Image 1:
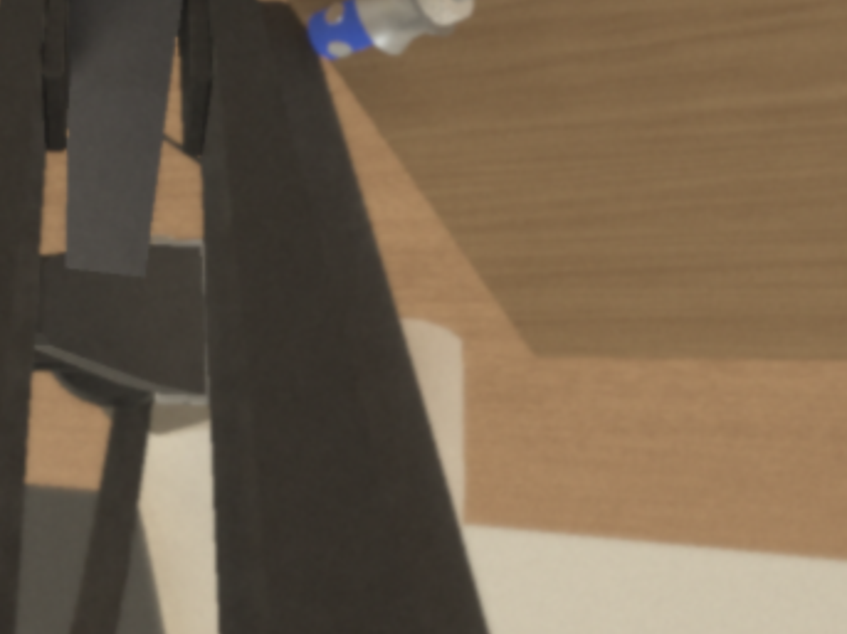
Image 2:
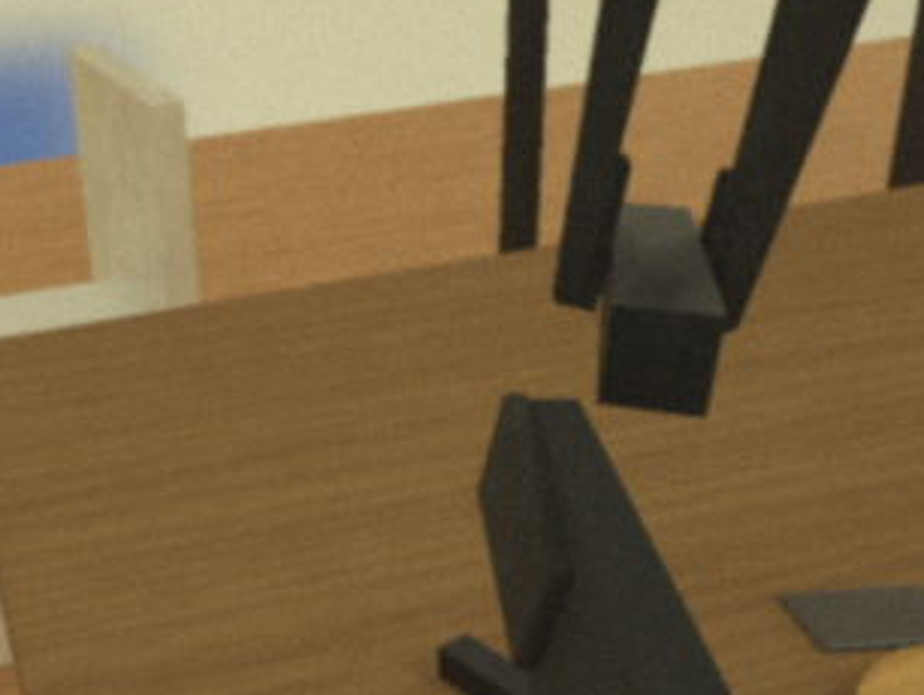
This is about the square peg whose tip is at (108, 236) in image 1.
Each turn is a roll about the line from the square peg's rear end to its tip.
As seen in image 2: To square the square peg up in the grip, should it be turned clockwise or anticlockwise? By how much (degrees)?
5° clockwise

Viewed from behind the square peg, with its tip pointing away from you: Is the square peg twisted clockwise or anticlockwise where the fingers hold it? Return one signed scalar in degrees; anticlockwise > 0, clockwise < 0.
-5

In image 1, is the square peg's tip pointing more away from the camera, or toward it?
Away
